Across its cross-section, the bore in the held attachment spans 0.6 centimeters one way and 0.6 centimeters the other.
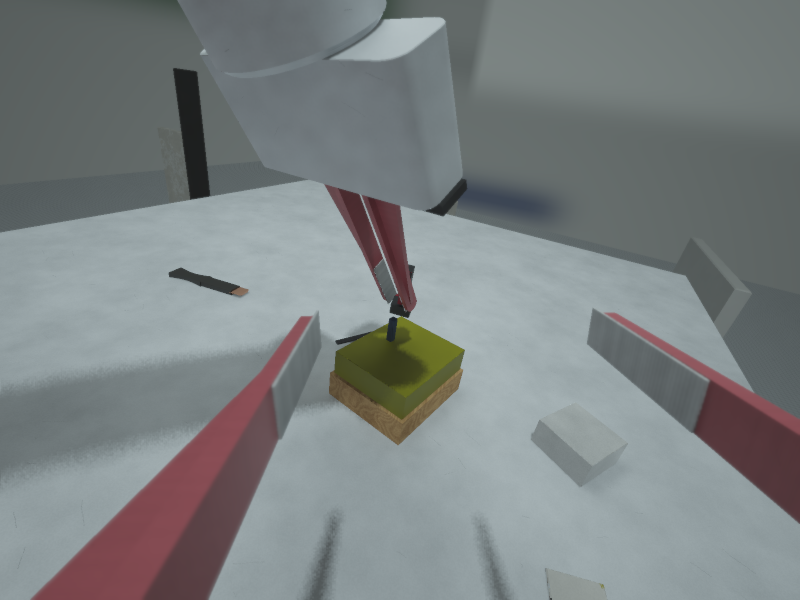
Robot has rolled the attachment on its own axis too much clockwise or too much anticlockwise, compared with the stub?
anticlockwise

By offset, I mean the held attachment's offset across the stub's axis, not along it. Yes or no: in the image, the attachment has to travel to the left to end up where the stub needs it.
Yes

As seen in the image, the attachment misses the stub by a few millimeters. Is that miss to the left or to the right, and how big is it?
To the right, 5 mm

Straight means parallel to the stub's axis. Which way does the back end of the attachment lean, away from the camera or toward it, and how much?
Toward the camera, 8 degrees.

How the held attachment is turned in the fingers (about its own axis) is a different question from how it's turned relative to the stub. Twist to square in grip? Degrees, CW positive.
+25°

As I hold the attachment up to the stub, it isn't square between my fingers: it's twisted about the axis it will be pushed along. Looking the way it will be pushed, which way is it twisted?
Counterclockwise
